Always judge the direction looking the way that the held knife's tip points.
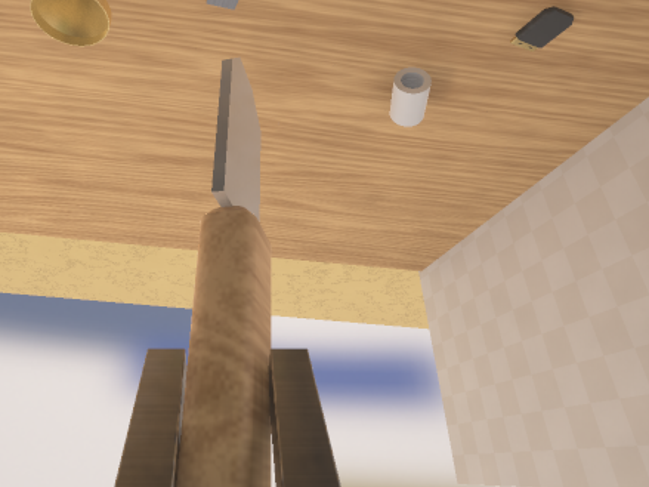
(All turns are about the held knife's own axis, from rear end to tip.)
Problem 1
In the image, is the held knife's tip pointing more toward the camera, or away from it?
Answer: away
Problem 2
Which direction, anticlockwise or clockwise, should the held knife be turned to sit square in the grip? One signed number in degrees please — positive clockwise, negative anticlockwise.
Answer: 16
